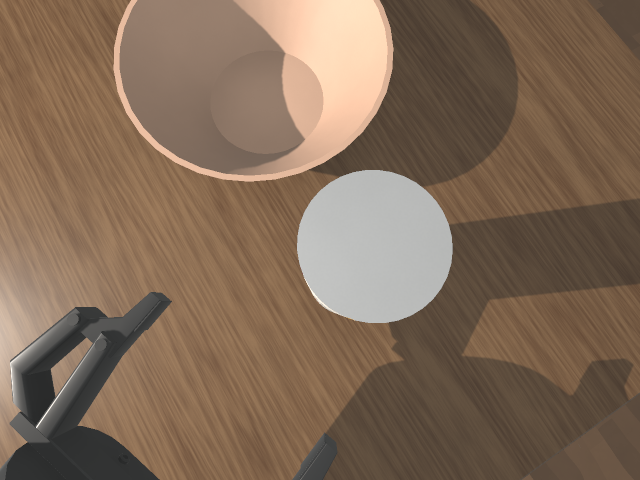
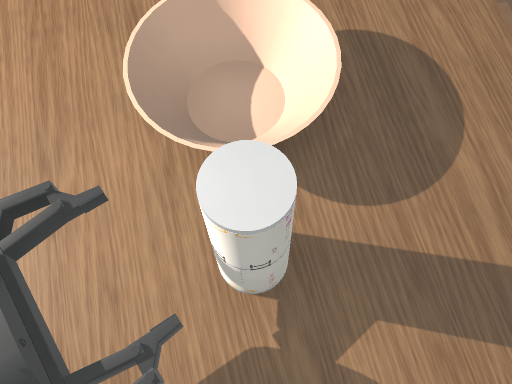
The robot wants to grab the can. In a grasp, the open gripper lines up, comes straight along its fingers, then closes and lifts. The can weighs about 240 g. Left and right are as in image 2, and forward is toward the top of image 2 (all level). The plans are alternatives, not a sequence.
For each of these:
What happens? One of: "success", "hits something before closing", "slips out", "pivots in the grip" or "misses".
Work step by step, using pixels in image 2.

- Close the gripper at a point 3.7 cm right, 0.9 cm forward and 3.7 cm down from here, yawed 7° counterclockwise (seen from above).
Open fingertips: (173, 211) and (256, 306)
Their height above the table: 6.6 cm
Way in: clear.
Between the pads: nothing. They close 0.3 cm short of it.
Answer: misses

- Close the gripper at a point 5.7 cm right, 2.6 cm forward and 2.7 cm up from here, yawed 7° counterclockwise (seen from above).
Open fingertips: (191, 138) and (293, 245)
Their height above the table: 13.1 cm
Way in: clear.
The fingers overlap it by 2.3 cm from their tips.
Width at the pads: 5.1 cm
Once gripped, the pads press on it about 10° from head-on.
Weight: about 240 g
Center of mass: (250, 228)
The pads can hold that.
Answer: success

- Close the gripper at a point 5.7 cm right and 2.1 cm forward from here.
Open fingertips: (205, 163) and (284, 275)
Their height above the table: 10.4 cm
Way in: clear.
The fingers overlap it by 2.0 cm from their tips.
Width at the pads: 5.1 cm
Once gripped, the pads press on it about 20° from head-on.
Weight: about 240 g
Center of mass: (250, 228)
The pads can hold that.
Answer: success

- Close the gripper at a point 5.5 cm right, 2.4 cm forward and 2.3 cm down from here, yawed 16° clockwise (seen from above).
Open fingertips: (222, 170) and (262, 290)
Their height above the table: 8.1 cm
Way in: clear.
The fingers overlap it by 2.0 cm from their tips.
Width at the pads: 5.0 cm
Once gripped, the pads press on it about 15° from head-on.
Weight: about 240 g
Center of mass: (250, 228)
The pads can hold that.
Answer: success

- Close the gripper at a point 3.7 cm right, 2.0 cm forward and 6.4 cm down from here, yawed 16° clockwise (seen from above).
Open fingertips: (202, 200) and (235, 311)
Their height above the table: 4.0 cm
Way in: clear.
The fingers overlap it by 0.2 cm from their tips.
They meet a corner or a slope.
That's too steep for friction to hold.
Answer: slips out
